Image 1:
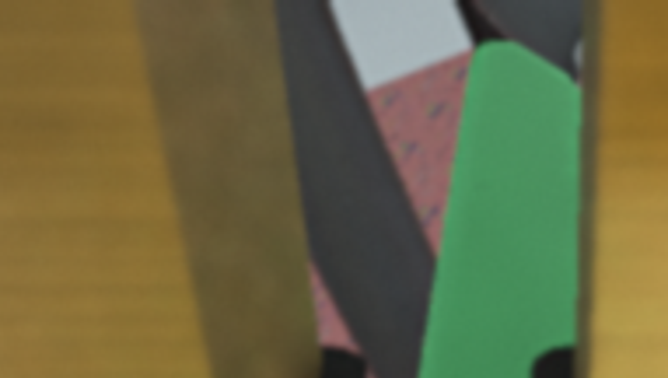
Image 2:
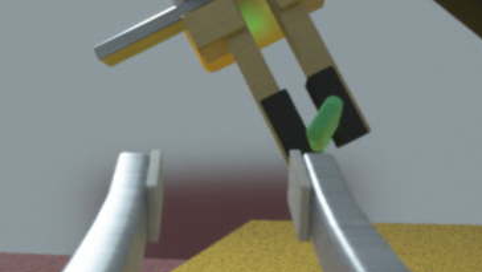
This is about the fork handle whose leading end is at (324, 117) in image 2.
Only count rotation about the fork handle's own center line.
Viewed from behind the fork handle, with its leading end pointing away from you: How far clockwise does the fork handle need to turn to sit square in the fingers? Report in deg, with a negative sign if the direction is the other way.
-30
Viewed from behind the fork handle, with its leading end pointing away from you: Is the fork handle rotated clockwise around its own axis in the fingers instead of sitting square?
yes
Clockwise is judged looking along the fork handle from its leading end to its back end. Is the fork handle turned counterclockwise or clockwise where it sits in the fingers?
counterclockwise
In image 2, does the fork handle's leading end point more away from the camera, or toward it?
toward
